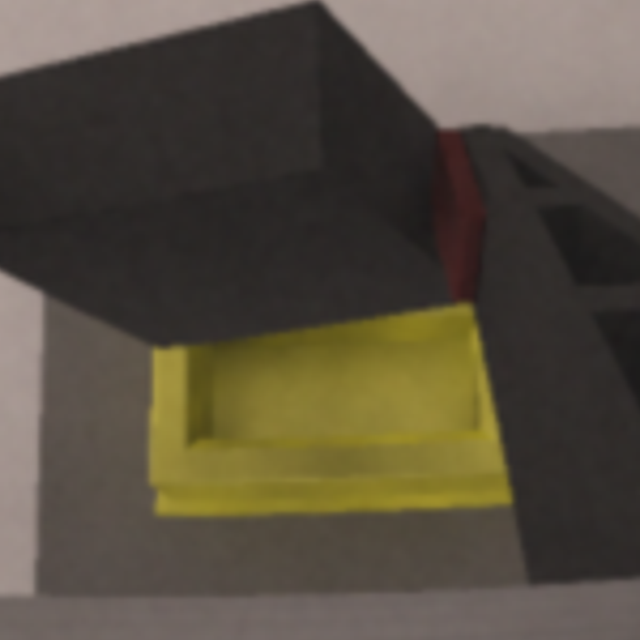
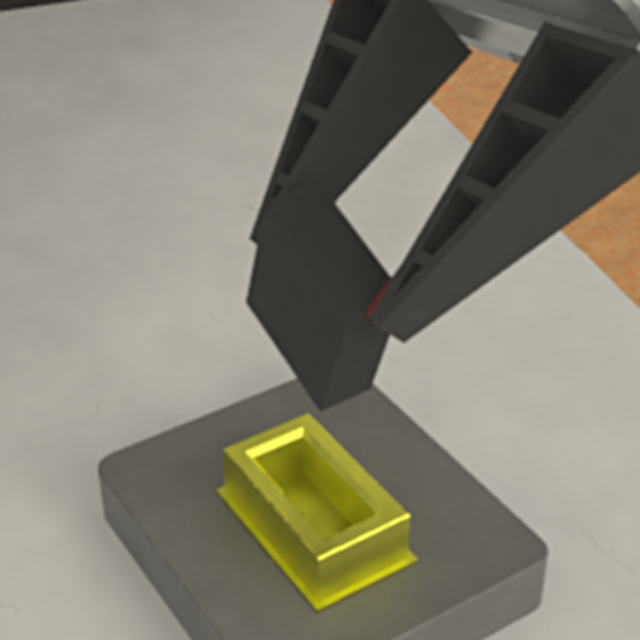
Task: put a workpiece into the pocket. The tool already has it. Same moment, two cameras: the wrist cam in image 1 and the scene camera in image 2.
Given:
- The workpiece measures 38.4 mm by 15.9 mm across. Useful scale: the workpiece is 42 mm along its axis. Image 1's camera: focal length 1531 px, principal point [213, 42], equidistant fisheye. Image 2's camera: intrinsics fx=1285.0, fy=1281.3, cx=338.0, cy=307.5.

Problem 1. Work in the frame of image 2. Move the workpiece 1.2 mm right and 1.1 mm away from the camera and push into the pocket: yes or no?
No. Swing the workpiece's upper end 9.4 degrees left and 18.0 degrees away from the camera, pivoting on its bottom. Then make that move, and push it straight in.
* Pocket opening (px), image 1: [337, 374]
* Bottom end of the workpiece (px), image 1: [313, 259]
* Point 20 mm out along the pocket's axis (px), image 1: [330, 339]
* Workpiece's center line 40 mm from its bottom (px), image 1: [130, 131]
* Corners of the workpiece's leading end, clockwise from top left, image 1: [161, 220], [473, 161], [483, 302], [160, 350]
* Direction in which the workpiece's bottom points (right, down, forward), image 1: [0.46, 0.40, 0.79]
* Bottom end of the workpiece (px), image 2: [307, 345]
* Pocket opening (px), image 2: [313, 480]
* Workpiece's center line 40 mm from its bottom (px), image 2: [333, 251]
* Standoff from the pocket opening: 49.9 mm
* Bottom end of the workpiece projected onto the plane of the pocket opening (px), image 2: [309, 483]
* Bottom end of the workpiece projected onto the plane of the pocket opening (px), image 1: [335, 363]
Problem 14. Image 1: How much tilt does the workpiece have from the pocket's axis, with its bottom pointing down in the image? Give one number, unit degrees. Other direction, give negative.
1.3
